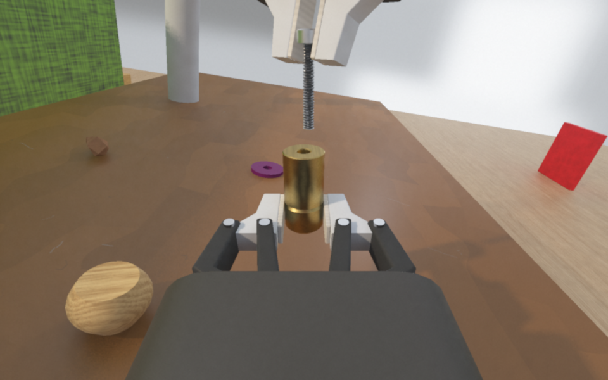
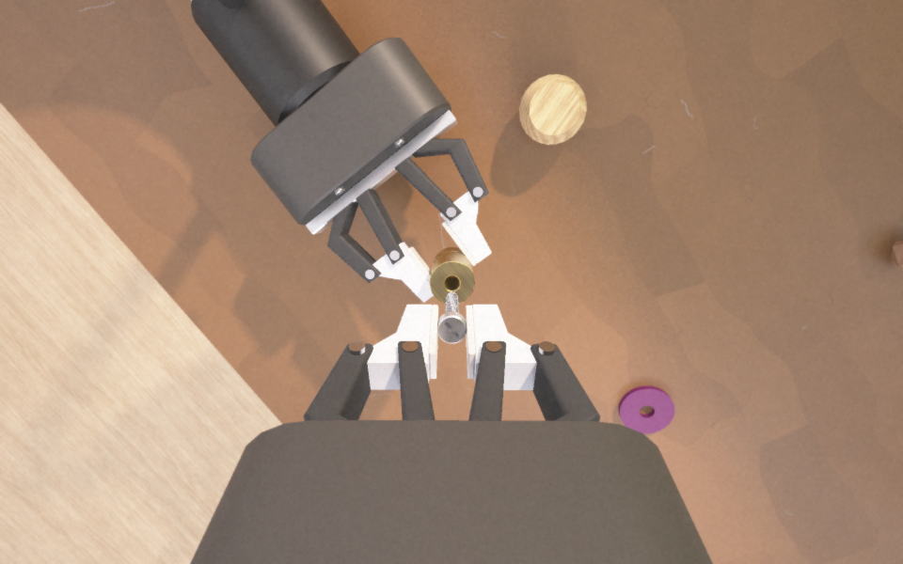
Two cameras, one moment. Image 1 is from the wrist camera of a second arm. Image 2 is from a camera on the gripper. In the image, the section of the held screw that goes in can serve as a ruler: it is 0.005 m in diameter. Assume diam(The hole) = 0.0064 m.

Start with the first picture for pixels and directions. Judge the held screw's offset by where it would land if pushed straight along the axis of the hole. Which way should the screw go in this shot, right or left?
It should go left.
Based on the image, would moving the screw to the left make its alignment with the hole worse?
No
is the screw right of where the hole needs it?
yes
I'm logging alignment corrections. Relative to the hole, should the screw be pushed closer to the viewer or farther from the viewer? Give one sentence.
It should be pushed closer to the viewer.
